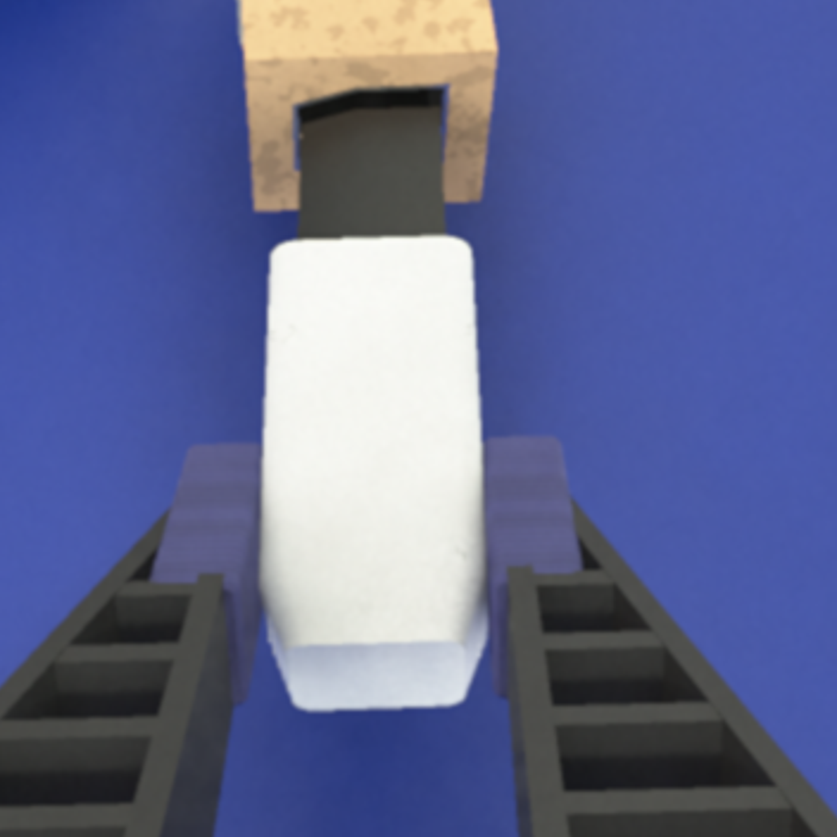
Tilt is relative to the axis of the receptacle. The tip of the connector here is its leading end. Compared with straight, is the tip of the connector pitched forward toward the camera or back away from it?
The tip is pitched back away from the camera.
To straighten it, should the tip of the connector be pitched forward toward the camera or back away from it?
The tip should be pitched forward toward the camera.
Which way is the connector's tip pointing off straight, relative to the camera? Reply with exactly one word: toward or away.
away
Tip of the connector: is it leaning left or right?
Right.
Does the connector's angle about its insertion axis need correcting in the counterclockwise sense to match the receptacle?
No.
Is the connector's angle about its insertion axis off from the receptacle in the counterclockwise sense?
Yes.
